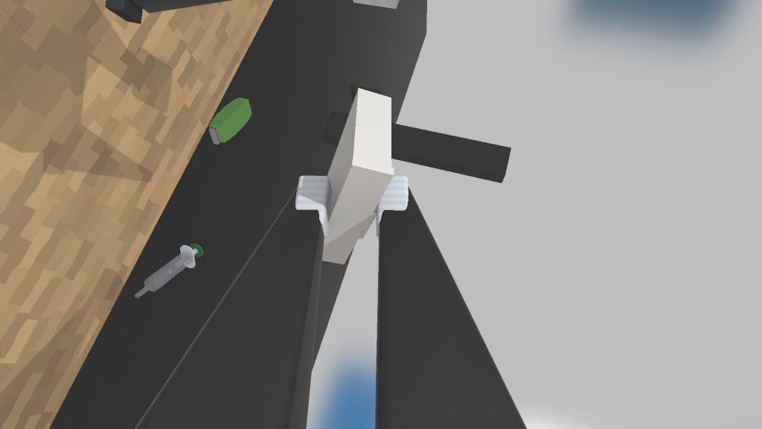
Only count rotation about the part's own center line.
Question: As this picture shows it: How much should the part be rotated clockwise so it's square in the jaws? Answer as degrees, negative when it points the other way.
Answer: -19.6
